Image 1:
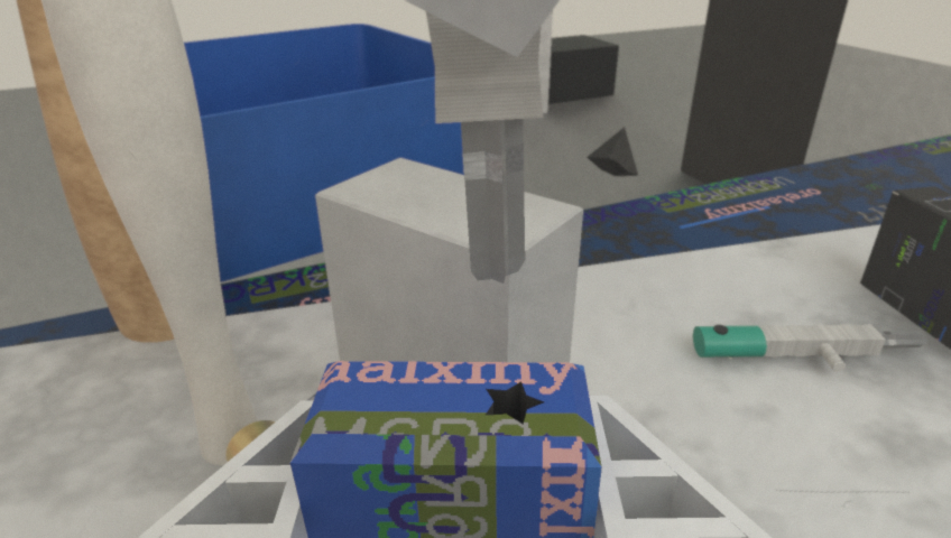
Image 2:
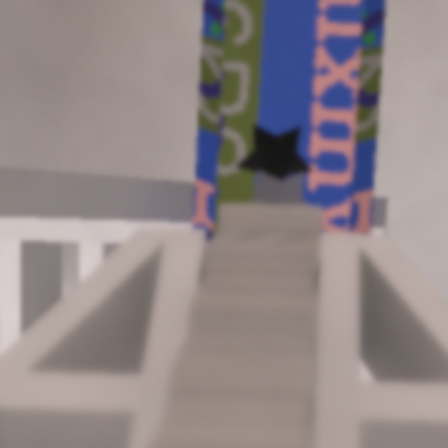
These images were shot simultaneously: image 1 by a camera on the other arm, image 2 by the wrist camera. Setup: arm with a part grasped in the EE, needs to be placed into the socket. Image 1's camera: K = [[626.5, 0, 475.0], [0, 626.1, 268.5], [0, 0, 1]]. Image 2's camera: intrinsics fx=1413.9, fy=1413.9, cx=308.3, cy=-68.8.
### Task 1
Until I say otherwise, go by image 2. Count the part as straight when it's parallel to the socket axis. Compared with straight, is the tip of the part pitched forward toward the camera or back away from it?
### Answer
The tip is pitched back away from the camera.
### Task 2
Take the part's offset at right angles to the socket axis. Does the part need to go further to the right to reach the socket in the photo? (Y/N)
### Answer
N
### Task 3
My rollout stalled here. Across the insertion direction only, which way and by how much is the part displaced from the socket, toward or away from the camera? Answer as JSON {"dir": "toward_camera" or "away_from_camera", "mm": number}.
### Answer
{"dir": "toward_camera", "mm": 1.8}
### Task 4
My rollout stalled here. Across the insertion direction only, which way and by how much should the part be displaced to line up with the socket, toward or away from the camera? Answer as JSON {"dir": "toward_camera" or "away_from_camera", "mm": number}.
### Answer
{"dir": "away_from_camera", "mm": 1.8}
